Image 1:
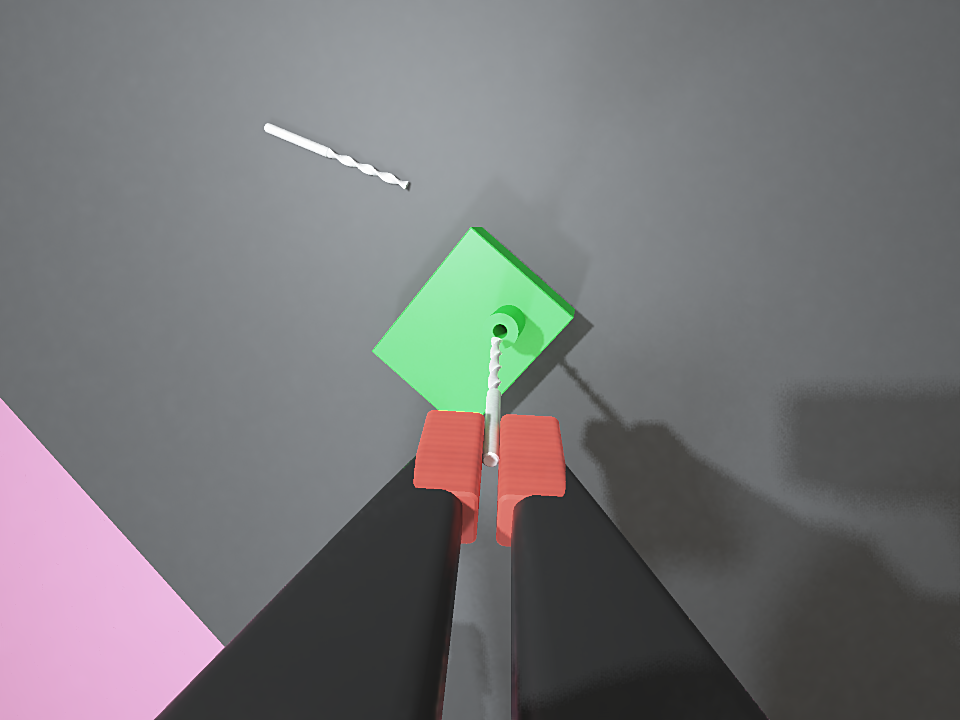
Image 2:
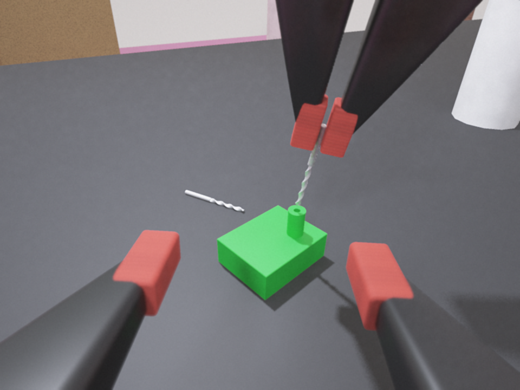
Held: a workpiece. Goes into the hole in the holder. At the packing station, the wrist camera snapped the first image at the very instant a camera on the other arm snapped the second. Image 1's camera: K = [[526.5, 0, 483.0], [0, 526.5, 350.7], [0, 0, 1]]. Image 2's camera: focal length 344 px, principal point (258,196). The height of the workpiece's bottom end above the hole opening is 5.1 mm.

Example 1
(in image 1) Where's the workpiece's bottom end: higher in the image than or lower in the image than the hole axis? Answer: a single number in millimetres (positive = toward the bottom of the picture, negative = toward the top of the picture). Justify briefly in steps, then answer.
Leading end at (497,339), hole at (500,331)
Gap along the axis ≈ 5.1 mm
Pushed straight in, it lands at (500,336)
Its miss has a component of 4.7 px toward the bottom of the picture
Scale that way ≈ 3.57 px/mm
Offset = 4.7 / 3.57 = 1.3 mm
Answer: +1.3

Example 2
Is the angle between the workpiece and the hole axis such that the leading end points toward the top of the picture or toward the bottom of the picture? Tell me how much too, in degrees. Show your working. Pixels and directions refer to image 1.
Leading end at (497,339)
50 mm back along its center line: (491,450)
If it were straight, that would be at (448,396)
The difference has a component of 54.4 px toward the bottom of the picture
At about 5.31 px/mm, that's 54.4 / 5.31 = 10.2 mm
Its rear end leans asin(10.2 / 50) = 12° that way, so its leading end points toward the top of the picture
Answer: up, 12°

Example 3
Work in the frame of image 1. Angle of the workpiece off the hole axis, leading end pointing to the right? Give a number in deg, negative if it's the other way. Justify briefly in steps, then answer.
Leading end at (497,339)
50 mm back along its center line: (491,450)
If it were straight, that would be at (448,396)
The difference has a component of 40.0 px to the right
At about 5.51 px/mm, that's 40.0 / 5.51 = 7.3 mm
Its rear end leans asin(7.3 / 50) = 8° that way, so its leading end points to the left
Answer: -8
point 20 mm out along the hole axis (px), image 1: (486,346)
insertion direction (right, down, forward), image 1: [0.19, -0.22, 0.96]
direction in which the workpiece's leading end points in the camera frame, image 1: [0.05, -0.42, 0.91]
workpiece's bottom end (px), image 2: (297,204)
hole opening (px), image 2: (297,210)
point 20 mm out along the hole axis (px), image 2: (299,180)
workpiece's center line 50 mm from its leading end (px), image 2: (321,130)
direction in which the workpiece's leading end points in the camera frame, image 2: [-0.14, 0.69, 0.71]
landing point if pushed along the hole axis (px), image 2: (297,211)

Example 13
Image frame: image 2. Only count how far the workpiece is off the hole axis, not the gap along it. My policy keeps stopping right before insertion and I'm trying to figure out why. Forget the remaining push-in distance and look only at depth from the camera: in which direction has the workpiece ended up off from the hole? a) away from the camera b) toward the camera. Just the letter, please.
b

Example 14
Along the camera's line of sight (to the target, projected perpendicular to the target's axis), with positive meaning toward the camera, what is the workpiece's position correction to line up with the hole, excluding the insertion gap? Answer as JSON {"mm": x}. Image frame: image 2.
{"mm": -1.3}

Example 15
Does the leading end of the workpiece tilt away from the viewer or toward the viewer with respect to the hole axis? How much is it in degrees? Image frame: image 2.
away, 12°

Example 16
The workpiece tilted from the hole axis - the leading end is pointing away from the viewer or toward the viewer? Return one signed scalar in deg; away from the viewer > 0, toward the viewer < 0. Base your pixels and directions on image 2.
+12
